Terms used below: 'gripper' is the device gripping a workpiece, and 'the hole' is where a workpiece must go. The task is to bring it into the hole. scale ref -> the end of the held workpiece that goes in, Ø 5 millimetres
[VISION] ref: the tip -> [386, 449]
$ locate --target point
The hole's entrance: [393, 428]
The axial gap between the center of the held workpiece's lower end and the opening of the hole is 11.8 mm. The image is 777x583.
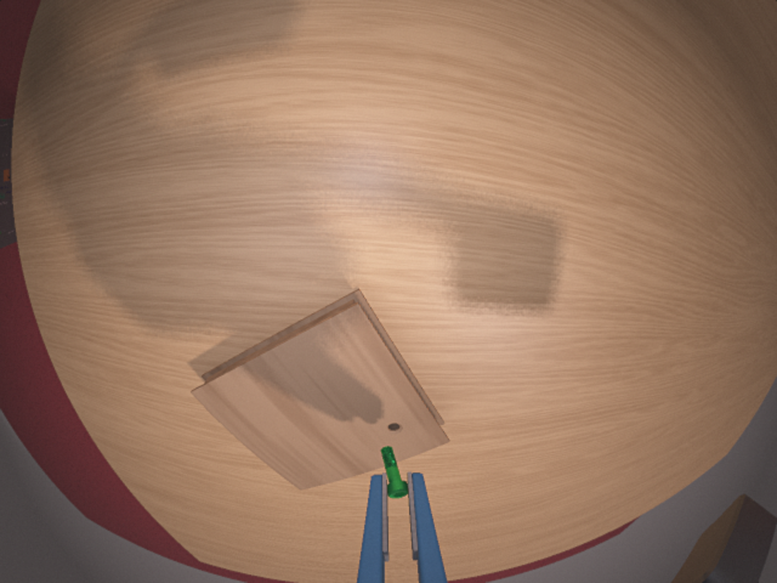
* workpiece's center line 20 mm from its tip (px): [398, 491]
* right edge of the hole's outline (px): [400, 428]
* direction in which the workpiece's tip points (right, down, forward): [-0.21, -0.44, 0.87]
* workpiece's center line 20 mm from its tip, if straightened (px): [390, 490]
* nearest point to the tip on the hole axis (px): [396, 449]
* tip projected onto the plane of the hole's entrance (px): [384, 428]
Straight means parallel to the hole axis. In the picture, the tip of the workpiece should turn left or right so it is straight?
right
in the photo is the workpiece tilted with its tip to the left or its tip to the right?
left
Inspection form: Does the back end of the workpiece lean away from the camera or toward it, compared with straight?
The back end leans 5° away from the camera.
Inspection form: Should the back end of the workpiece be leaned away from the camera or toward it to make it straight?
The back end should be leaned 5° toward the camera.
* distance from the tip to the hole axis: 3.9 mm
